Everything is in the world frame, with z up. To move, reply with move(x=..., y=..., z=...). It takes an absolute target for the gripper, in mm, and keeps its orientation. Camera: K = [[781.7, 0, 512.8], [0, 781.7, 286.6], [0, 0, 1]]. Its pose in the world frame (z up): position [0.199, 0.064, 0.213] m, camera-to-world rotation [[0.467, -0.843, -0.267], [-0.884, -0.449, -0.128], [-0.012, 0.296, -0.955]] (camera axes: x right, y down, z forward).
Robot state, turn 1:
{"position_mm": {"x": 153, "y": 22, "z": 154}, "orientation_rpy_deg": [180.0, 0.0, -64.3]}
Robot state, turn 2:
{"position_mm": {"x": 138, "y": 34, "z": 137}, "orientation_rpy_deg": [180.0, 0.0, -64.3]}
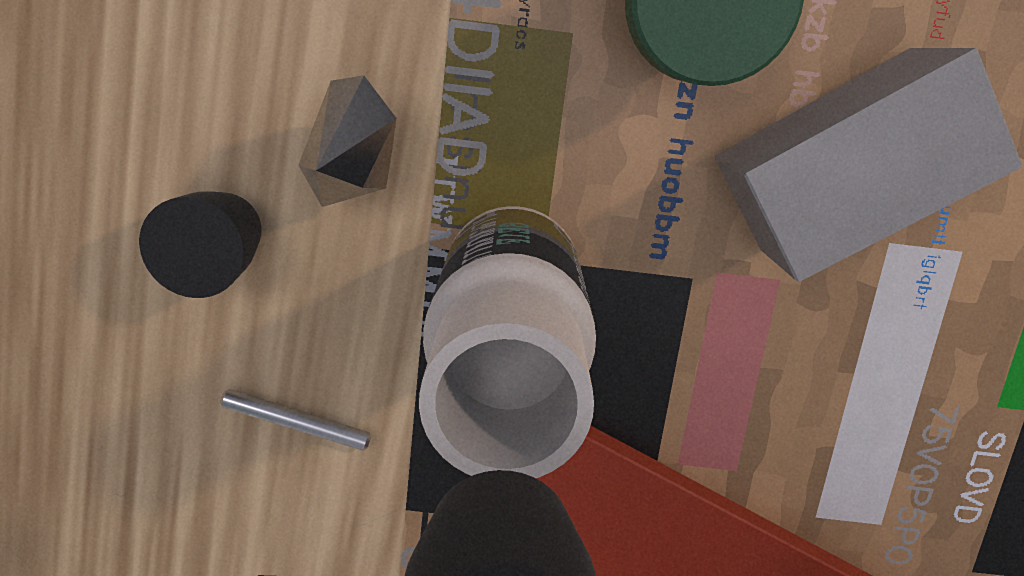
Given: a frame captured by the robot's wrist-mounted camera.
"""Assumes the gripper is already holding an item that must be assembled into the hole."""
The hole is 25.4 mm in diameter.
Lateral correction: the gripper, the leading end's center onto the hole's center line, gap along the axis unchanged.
move(x=142, y=36, z=137)

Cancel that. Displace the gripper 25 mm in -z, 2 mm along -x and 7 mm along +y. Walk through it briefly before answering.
Now at {"x": 138, "y": 34, "z": 137}
Move by {"x": -2, "y": 7, "z": -25}
x: 138 - 2 = 136
y: 34 + 7 = 41
z: 137 - 25 = 112
Final answer: move(x=136, y=41, z=112)

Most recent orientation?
[180.0, 0.0, -64.3]
